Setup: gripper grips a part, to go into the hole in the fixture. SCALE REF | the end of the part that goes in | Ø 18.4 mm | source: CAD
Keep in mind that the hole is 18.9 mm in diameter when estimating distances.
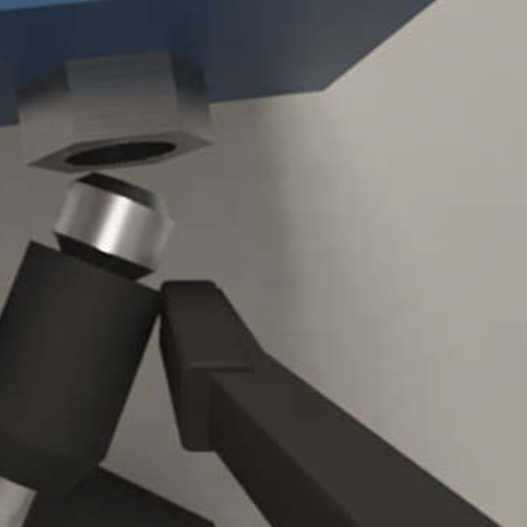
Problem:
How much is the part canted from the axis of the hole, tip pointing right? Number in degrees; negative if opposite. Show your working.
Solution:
Tip at (128,186)
30 mm back along its center line: (61,361)
If it were straight, that would be at (154,374)
The difference has a component of 91.3 px left
At about 6.31 px/mm, that's 91.3 / 6.31 = 14.5 mm
Its back end leans asin(14.5 / 30) = 29° that way, so its tip points right
Answer: 29
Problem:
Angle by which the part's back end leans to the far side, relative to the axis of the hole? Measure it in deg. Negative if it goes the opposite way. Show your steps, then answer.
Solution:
If it were straight, the part would be seen about 82° from end-on
It's seen about 85° from end-on
Its back end leans 85 - 82 = 3° to the far side, so its tip points to the near side
Answer: 3
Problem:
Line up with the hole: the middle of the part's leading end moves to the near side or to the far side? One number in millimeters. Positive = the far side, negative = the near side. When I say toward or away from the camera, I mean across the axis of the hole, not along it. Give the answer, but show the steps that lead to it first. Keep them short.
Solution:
Tip at (128,186), hole at (120,154)
Gap along the axis ≈ 5.6 mm
Pushed straight in, it lands at (124,153)
Its miss has a component of 0.6 px to the near side
Scale that way ≈ 1.07 px/mm
Offset = 0.6 / 1.07 = 0.6 mm
Answer: 0.6
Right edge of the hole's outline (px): (176,146)
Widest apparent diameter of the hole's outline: 113 px
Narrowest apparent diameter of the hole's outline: 20 px
